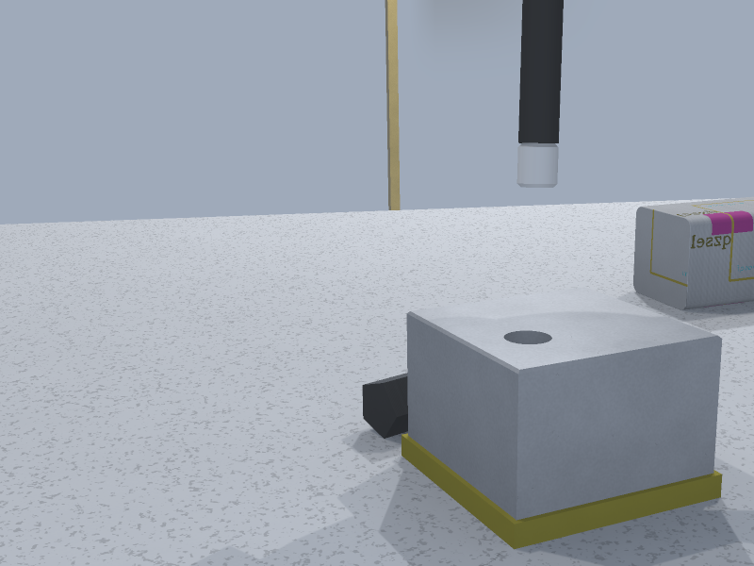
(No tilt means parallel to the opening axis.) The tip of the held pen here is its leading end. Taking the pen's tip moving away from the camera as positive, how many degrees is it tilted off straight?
-6.7°

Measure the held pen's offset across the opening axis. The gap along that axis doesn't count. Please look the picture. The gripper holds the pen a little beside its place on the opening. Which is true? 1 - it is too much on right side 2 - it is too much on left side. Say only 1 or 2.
1

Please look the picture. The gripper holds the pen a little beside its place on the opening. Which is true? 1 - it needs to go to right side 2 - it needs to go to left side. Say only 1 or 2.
2

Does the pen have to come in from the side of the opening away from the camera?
Yes

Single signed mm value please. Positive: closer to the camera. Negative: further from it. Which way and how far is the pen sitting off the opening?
-3
